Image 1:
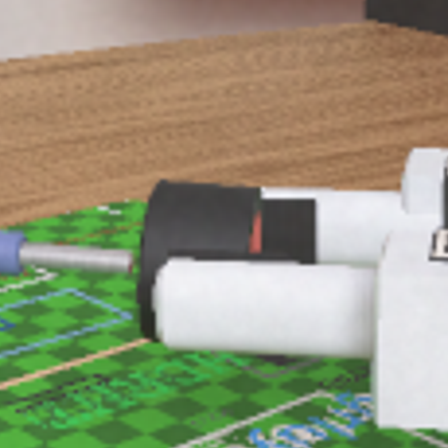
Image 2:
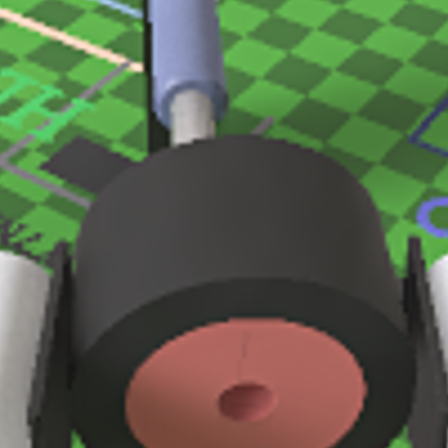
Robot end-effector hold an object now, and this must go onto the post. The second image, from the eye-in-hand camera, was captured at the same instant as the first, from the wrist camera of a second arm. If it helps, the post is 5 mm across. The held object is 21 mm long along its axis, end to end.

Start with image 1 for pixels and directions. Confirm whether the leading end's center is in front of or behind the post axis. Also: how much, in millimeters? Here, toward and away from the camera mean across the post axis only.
2.7 mm behind
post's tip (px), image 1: (131, 263)
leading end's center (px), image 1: (152, 260)
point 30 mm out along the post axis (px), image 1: (281, 275)
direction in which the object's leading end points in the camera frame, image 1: [-0.98, -0.09, 0.15]
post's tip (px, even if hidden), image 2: (201, 231)
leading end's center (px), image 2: (230, 252)
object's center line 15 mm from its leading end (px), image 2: (241, 358)
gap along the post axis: 3.6 mm
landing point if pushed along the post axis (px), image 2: (228, 230)
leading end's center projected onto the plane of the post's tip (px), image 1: (134, 259)

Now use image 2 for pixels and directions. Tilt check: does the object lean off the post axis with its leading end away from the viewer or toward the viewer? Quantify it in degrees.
0.0°
